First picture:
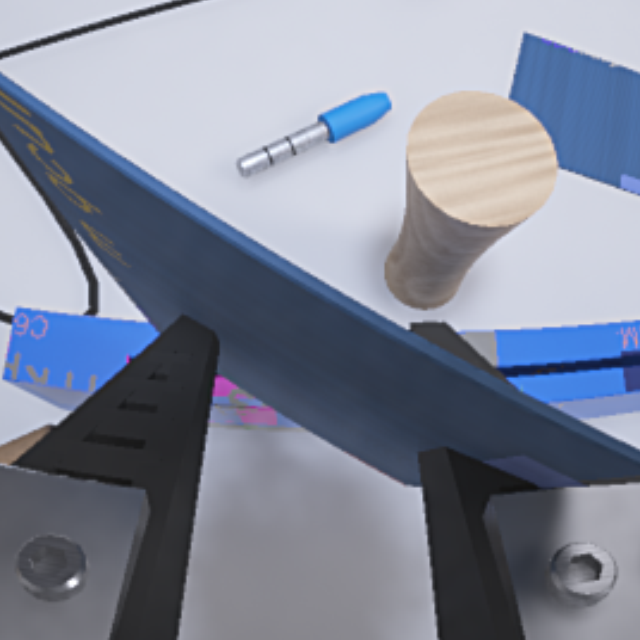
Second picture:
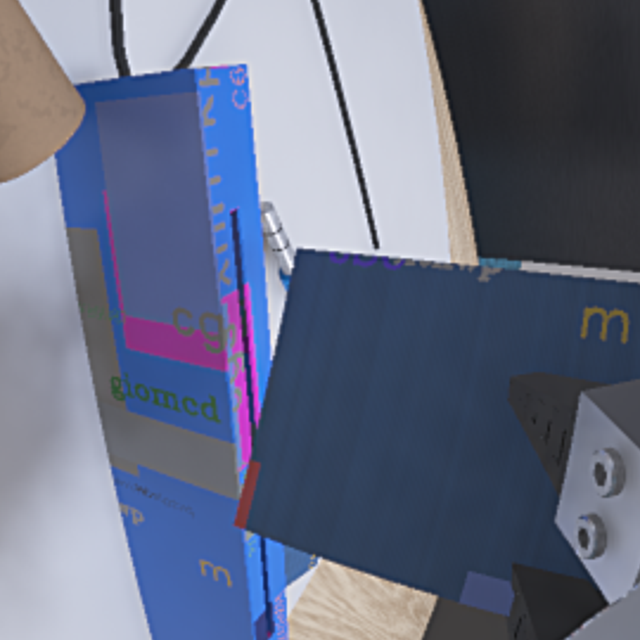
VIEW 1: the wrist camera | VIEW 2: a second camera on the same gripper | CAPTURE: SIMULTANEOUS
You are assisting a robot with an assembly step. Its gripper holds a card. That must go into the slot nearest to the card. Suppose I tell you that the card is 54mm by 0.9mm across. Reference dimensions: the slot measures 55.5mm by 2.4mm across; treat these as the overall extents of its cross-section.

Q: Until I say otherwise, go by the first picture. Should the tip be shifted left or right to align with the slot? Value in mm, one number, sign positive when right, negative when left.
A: -3.0
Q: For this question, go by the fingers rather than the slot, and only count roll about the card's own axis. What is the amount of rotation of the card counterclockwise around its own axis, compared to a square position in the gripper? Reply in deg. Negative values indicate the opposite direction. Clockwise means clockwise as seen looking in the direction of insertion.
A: -31
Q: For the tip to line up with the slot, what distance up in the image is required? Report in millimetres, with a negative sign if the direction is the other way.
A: +9.0
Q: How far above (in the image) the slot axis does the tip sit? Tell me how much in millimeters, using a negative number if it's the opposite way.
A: -9.0
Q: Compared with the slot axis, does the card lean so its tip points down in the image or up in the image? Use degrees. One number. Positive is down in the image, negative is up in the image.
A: -2
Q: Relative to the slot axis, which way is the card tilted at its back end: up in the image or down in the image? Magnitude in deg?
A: down, 2°
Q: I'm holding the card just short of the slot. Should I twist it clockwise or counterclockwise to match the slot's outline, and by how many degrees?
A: Counterclockwise, 31 degrees.
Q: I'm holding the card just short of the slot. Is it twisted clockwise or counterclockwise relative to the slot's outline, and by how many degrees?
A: Clockwise, 31 degrees.
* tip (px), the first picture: (278, 409)
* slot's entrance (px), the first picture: (264, 372)
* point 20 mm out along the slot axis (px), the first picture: (259, 350)
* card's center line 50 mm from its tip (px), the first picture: (269, 362)
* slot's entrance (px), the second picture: (247, 345)
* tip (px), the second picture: (266, 388)
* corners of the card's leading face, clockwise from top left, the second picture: (294, 254), (296, 255), (237, 518), (234, 518)
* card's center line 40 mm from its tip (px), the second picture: (476, 434)
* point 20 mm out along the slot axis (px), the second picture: (336, 361)
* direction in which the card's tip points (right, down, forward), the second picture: [-0.79, -0.09, 0.61]
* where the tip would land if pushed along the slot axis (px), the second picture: (223, 378)
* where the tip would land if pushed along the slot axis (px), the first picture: (279, 416)
